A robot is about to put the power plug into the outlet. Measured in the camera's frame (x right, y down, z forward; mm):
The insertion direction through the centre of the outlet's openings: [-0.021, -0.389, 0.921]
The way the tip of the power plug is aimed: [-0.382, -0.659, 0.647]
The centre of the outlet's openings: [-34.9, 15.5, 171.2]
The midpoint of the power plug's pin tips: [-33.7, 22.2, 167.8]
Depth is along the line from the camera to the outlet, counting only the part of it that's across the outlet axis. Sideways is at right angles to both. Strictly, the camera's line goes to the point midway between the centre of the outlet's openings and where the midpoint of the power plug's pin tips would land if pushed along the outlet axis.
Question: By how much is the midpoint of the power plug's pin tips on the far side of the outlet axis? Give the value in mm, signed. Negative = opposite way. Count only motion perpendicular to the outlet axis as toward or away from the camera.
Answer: 4.1

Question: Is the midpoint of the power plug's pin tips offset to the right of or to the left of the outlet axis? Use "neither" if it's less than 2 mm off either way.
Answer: Right

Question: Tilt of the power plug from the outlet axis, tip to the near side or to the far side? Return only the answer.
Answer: Near side

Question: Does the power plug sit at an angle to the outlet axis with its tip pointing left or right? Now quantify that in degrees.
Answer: 27.8° left
